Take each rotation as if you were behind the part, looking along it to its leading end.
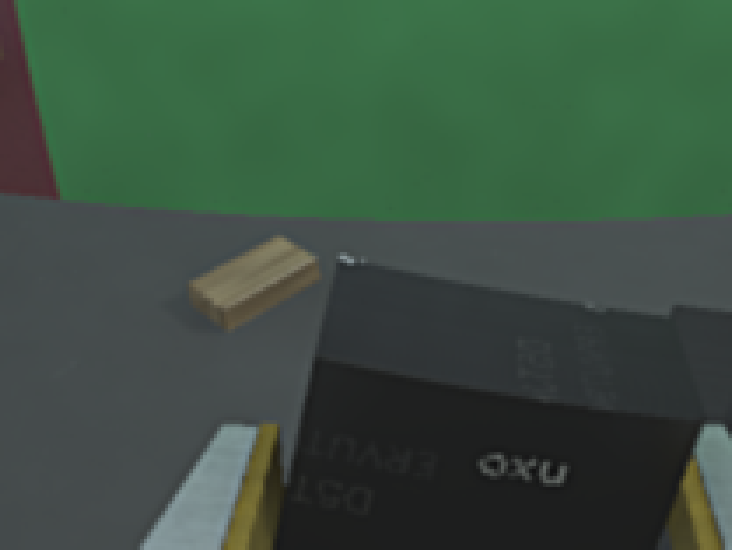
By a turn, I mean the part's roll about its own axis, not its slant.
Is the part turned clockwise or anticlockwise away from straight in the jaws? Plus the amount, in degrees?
clockwise, 12.7°
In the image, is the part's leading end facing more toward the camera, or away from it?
away
